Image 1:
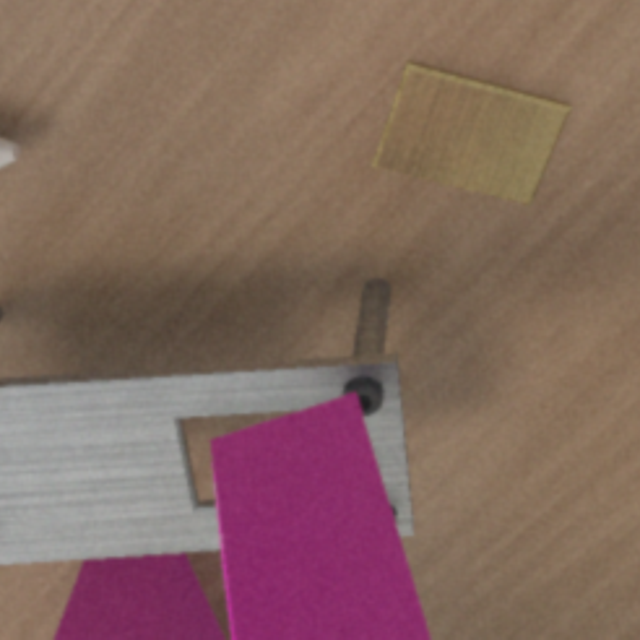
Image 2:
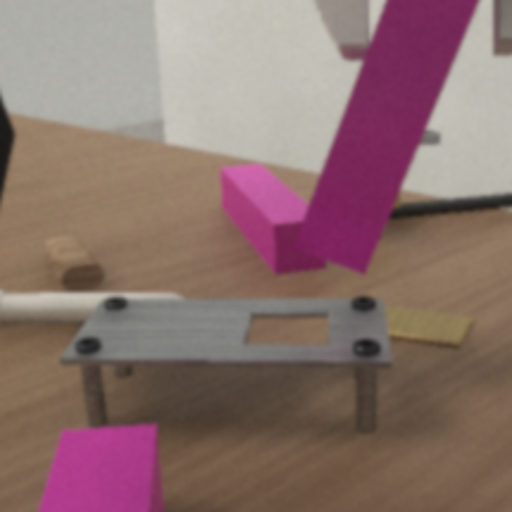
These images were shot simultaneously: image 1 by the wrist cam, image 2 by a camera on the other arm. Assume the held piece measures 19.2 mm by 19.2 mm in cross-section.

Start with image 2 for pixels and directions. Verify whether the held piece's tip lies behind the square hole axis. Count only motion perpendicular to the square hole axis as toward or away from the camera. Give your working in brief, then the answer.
Image 2: tip at [331, 249], square hole at [288, 326]
Image 1: tip at [288, 468], square hole at [250, 462]
Let g be the gap along the axis, d the offset away from image 2's camera, and s the offset to the right in image 2
s ≈ 11.3 mm
In image 2 it looks 19.8 mm out along the axis: 0.91 g + 0.41 d - 0.01 s = 19.8
In image 1 it looks 0.0 mm out along the axis: 0.8 g - 0.57 d - 0.2 s = 0.0
Solving: g = 14.5 mm, d = 16.4 mm
Final answer: yes
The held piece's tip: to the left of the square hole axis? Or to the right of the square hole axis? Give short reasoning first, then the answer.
Tip at [331, 249], square hole at [288, 326]
Gap along the axis ≈ 14.5 mm
Pushed straight in, it lands at [331, 301]
Its miss has a component of 44.1 px to the right
Scale that way ≈ 3.89 px/mm
Offset = 44.1 / 3.89 = 11.3 mm
Final answer: right
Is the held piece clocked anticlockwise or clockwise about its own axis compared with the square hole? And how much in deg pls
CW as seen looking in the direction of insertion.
clockwise, 4°
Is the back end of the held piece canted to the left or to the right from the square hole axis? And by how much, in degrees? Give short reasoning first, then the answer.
Tip at [331, 249]
50 mm back along its center line: [405, 63]
If it were straight, that would be at [329, 52]
The difference has a component of 75.7 px to the right
At about 4.24 px/mm, that's 75.7 / 4.24 = 17.9 mm
Its back end leans asin(17.9 / 50) = 21° that way, so its tip points to the left
Final answer: right, 21°
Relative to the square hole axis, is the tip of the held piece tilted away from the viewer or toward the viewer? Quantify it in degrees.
away, 1°
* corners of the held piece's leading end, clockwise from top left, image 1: [209, 439], [355, 391], [359, 494], [220, 545]
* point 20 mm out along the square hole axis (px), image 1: [216, 600]
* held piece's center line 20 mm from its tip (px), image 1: [318, 614]
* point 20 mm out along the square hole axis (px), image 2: [286, 251]
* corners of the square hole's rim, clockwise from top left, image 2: [252, 311], [328, 311], [327, 344], [244, 343]
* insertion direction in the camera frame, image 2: [0.05, 0.94, 0.34]
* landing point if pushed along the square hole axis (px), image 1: [306, 377]
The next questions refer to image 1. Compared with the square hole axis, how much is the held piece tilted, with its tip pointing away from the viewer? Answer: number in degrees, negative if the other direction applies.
6
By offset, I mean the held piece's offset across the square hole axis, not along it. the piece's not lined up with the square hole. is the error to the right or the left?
to the right
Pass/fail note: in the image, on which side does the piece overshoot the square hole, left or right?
Right
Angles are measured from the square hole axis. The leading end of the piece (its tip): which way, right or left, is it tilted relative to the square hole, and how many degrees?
Left, 20°
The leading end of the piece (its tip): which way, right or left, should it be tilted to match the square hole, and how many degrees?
Right, 20°
